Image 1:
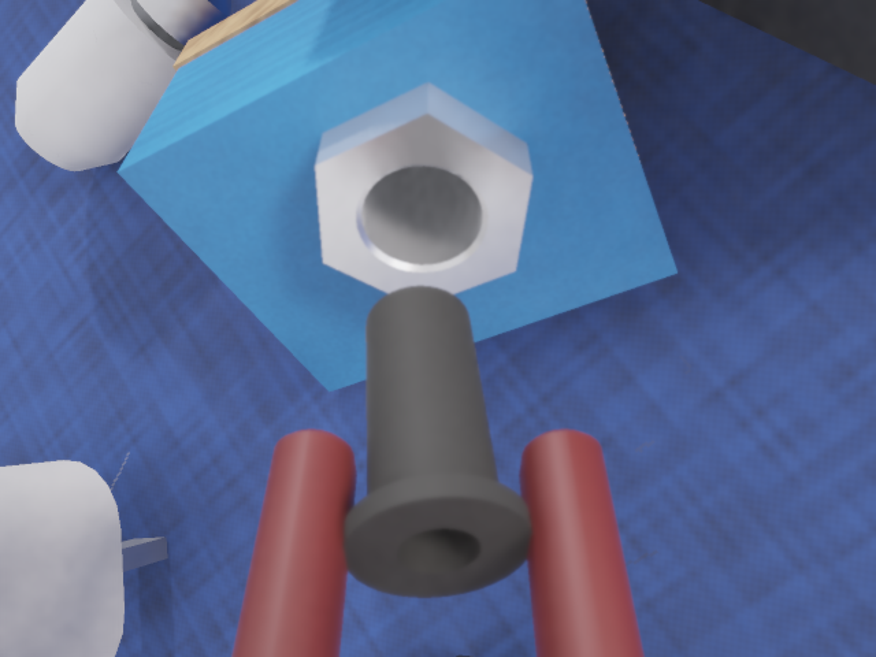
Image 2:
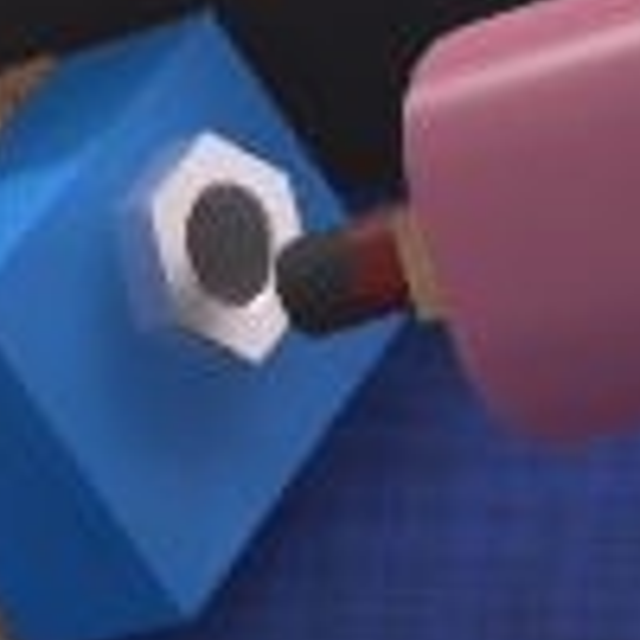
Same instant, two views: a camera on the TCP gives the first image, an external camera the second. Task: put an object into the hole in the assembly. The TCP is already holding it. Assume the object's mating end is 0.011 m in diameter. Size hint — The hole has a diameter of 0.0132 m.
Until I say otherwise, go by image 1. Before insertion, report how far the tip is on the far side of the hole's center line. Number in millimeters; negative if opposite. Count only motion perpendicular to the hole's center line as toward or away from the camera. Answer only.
6.4

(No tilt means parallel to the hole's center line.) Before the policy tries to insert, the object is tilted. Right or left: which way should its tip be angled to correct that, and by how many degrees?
Right, 4.6 degrees

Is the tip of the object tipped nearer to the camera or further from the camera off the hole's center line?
further

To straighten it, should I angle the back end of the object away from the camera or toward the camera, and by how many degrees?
Away from the camera, 2.9 degrees
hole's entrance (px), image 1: (422, 221)
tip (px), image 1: (418, 326)
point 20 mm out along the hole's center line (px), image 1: (418, 358)
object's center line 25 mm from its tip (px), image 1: (437, 539)
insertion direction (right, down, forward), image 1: [0.00, -0.71, 0.70]
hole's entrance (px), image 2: (232, 246)
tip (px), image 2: (308, 288)
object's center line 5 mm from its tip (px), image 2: (342, 276)
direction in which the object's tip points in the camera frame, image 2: [-0.75, 0.37, 0.54]
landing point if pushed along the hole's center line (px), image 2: (246, 304)
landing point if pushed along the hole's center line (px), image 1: (419, 267)

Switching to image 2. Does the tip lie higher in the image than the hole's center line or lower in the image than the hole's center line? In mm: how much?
lower, 6.4 mm
